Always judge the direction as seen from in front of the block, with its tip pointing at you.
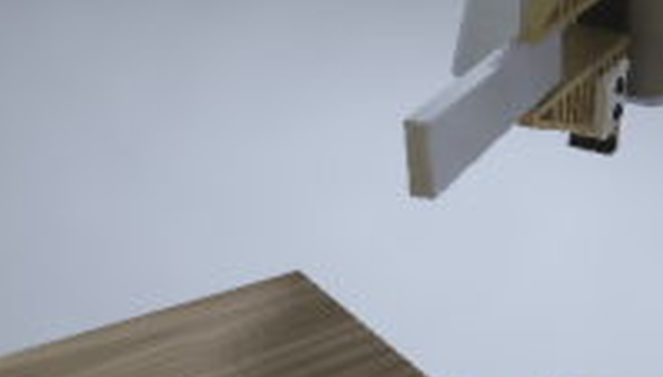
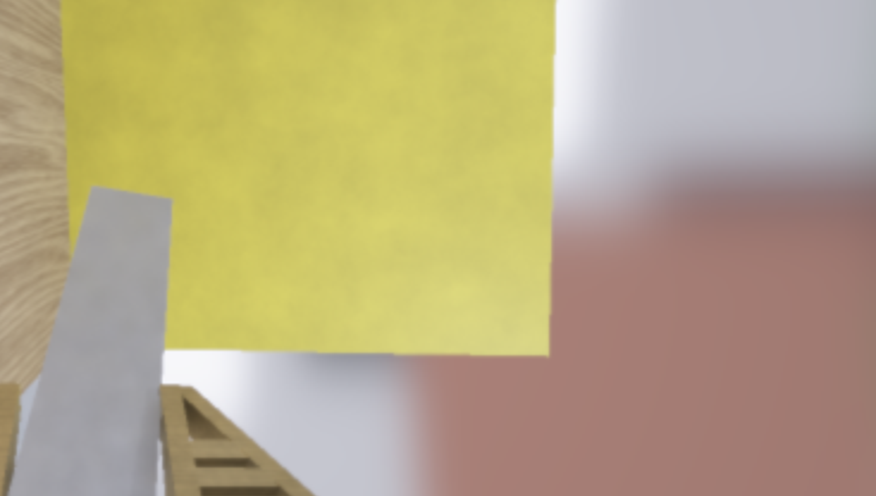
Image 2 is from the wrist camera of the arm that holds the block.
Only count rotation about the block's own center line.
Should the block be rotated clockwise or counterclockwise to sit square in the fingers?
Clockwise
